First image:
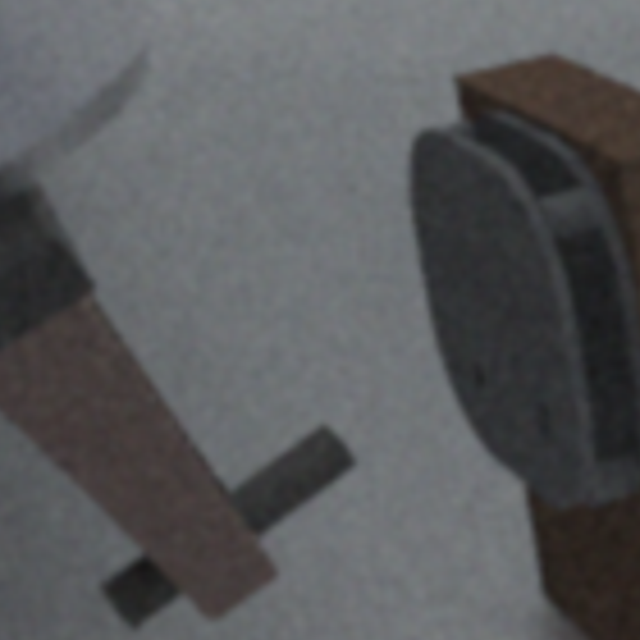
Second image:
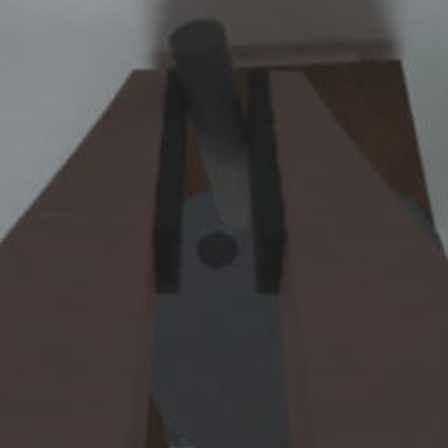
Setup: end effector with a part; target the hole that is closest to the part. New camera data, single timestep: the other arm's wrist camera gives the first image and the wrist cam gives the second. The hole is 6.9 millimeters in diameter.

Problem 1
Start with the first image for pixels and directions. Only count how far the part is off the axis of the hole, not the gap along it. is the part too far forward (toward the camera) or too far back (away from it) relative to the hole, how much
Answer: too far back, 2 mm
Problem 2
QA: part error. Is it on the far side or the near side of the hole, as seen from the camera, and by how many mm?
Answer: Far side, 2 mm
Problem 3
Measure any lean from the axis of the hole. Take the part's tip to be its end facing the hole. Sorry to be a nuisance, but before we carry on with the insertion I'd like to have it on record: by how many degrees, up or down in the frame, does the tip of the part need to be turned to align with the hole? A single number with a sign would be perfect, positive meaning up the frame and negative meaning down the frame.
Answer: -19°
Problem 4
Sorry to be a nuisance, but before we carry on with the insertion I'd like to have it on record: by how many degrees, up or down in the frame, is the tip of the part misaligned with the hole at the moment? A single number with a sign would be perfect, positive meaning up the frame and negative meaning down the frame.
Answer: +19°
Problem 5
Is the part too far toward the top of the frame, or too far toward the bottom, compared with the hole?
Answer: Too far toward the top
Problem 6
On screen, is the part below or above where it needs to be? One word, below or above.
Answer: above
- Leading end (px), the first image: (339, 445)
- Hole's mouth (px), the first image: (543, 424)
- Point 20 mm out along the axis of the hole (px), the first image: (382, 478)
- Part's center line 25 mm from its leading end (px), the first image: (149, 583)
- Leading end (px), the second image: (242, 209)
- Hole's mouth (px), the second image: (218, 248)
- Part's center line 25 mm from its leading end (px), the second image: (204, 65)
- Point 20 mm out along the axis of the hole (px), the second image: (211, 196)
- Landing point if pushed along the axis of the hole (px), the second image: (244, 269)
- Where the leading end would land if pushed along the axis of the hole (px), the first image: (525, 386)
